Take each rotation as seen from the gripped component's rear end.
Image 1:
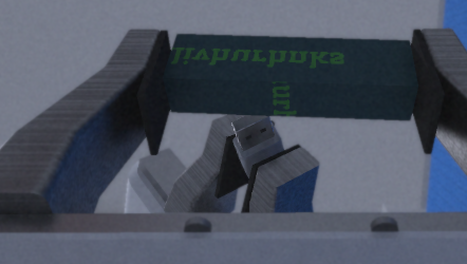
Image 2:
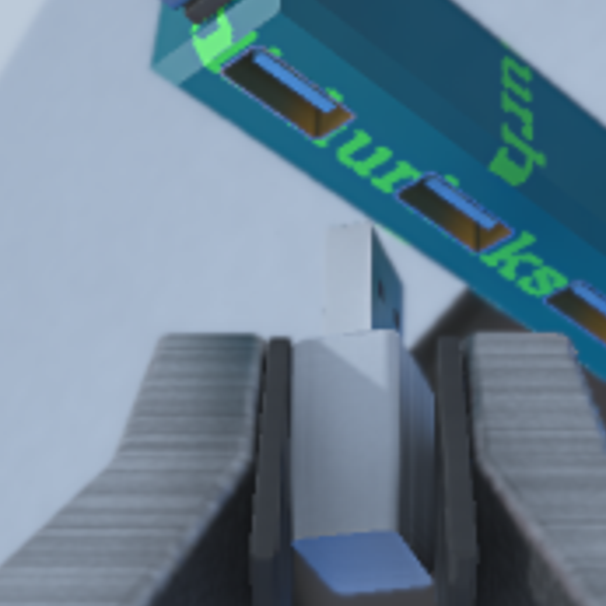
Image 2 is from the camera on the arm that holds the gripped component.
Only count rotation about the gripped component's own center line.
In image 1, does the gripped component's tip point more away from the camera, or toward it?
Toward
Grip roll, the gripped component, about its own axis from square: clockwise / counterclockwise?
Counterclockwise
